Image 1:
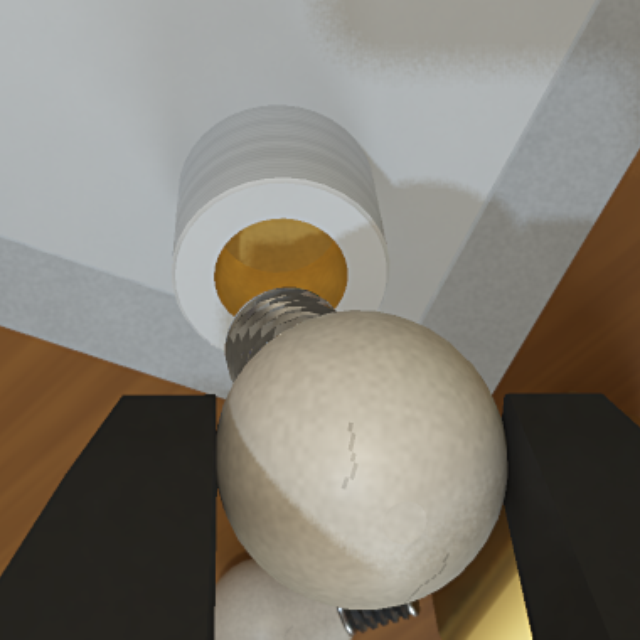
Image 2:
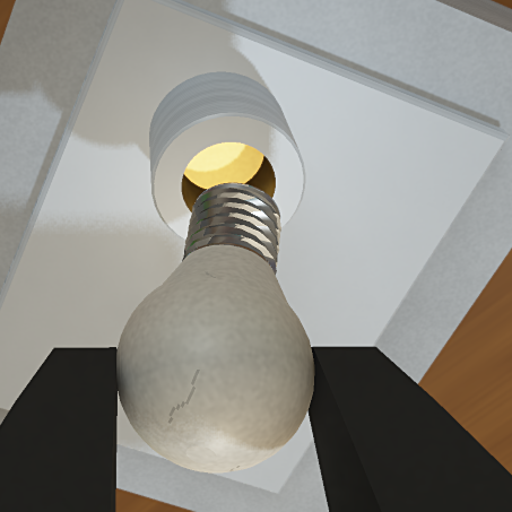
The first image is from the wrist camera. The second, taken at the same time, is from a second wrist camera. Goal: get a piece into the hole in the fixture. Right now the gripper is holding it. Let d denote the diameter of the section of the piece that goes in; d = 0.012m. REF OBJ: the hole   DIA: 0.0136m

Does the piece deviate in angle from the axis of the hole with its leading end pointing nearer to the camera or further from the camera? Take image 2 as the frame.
Nearer

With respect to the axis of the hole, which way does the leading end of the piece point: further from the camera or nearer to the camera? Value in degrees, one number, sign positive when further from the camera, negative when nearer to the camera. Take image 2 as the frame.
-12

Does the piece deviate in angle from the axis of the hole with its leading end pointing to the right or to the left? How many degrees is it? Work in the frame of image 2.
Right, 14 degrees

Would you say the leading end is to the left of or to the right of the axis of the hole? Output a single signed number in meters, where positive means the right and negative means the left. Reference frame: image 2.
0.0002

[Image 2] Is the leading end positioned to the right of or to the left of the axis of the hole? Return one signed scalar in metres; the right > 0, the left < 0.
0.0002

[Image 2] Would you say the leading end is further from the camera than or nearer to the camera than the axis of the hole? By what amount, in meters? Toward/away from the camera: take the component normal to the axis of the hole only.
Nearer, 0.0010 m
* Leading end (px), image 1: (284, 344)
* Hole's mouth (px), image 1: (280, 277)
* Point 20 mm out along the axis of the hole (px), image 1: (287, 397)
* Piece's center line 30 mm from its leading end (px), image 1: (376, 481)
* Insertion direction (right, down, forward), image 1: [0.01, -0.44, 0.90]
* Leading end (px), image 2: (236, 214)
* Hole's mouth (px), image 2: (228, 185)
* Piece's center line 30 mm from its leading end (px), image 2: (208, 402)
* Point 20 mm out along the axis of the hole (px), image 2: (244, 257)
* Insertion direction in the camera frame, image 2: [0.01, -0.44, 0.90]
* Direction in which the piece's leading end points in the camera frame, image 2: [0.19, -0.65, 0.73]
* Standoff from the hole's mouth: 0.0106 m
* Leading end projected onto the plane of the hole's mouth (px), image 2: (228, 179)
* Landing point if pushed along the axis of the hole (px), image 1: (280, 285)
